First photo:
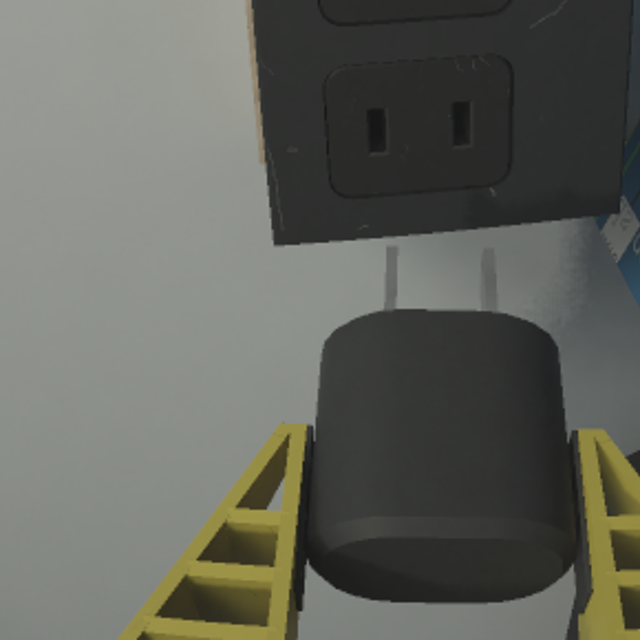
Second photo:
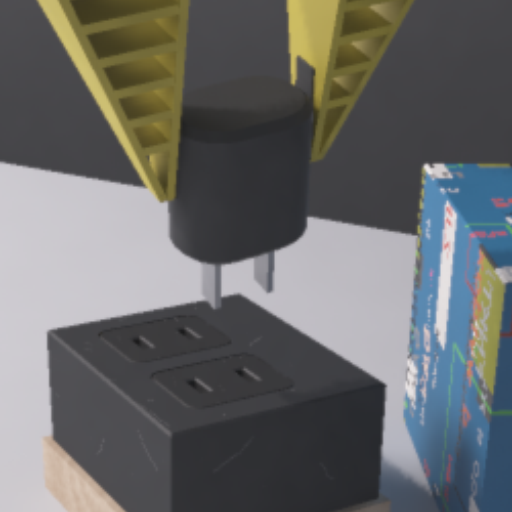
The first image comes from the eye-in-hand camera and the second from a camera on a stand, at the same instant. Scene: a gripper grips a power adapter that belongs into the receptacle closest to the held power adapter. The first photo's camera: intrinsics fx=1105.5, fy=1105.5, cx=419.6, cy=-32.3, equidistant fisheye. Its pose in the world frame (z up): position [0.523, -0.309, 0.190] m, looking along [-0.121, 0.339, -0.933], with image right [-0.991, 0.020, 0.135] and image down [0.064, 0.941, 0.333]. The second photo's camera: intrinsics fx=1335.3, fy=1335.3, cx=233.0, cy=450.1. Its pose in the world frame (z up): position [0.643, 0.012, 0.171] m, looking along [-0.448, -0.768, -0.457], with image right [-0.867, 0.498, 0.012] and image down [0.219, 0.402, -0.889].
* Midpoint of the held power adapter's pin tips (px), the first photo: (439, 260)
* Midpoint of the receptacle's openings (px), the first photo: (420, 128)
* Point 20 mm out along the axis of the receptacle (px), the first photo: (441, 198)
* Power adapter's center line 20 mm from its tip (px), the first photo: (440, 383)
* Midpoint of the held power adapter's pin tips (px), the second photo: (237, 293)
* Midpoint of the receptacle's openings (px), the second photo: (222, 379)
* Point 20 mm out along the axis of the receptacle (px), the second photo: (223, 297)
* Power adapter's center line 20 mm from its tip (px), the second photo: (238, 215)
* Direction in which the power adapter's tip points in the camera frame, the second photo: [-0.01, 0.72, 0.69]
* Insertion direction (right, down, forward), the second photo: [-0.01, 0.89, 0.46]
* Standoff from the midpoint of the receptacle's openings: 23.6 mm
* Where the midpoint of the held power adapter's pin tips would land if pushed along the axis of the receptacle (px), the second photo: (236, 393)
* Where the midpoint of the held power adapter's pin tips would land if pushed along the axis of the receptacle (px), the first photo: (416, 173)
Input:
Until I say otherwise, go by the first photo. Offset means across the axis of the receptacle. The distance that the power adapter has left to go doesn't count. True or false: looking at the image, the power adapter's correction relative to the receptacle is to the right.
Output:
True
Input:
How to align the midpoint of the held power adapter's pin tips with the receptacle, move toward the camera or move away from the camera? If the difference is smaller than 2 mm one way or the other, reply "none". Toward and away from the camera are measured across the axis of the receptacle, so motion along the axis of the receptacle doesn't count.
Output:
Toward
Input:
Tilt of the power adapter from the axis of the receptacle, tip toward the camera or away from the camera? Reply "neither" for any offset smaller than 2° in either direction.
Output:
Toward
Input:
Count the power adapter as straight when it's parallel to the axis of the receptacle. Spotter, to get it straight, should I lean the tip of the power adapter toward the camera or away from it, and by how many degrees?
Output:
Away from the camera, 12.2°
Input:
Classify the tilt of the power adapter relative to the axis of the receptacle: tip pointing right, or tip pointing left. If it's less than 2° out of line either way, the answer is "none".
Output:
Right
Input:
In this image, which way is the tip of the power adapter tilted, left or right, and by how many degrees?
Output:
Right, 11.0 degrees
